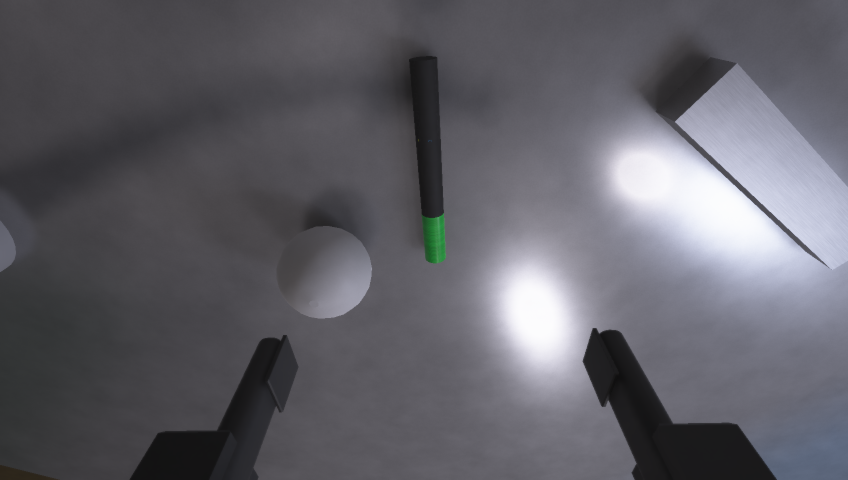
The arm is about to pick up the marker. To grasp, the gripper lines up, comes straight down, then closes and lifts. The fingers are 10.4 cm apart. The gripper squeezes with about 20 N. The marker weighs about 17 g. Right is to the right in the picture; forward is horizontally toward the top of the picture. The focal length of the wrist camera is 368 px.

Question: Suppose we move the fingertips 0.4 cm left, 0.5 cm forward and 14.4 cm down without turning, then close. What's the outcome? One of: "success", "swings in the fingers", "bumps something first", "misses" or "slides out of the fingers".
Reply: success
